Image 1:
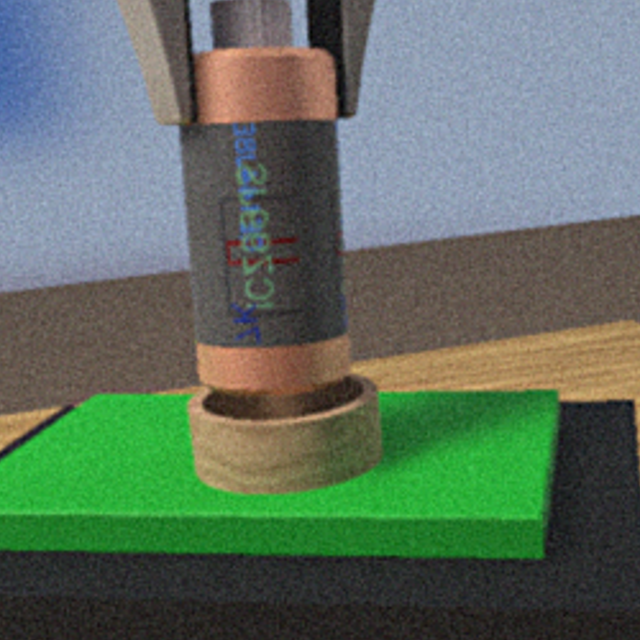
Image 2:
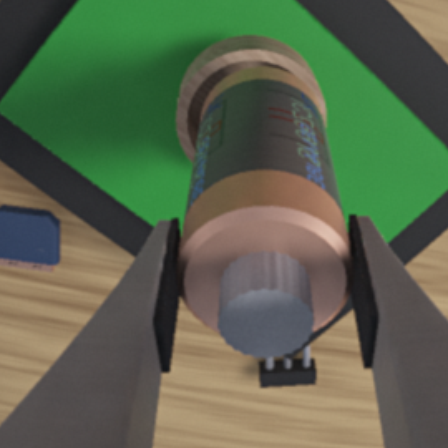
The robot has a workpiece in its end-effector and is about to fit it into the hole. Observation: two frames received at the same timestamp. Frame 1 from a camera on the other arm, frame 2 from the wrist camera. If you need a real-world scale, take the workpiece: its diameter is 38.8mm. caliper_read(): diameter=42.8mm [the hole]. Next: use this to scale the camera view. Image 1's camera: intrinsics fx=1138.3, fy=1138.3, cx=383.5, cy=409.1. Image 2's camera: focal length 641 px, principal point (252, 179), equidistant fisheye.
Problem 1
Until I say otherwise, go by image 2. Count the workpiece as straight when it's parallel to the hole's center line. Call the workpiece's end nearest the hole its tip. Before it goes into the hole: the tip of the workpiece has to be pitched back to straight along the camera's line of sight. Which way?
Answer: Away from the lens

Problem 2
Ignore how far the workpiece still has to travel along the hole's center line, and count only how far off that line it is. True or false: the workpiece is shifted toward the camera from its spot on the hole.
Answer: True

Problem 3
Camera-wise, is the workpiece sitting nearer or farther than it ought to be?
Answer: nearer

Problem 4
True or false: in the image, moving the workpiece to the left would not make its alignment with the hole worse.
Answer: True

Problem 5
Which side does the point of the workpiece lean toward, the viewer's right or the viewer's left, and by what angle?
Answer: The viewer's right, 4°

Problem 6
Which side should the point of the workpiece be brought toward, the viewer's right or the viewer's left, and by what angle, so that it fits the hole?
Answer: The viewer's left, 4°

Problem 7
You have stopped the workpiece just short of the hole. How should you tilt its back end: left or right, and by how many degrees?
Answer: Right, 4°
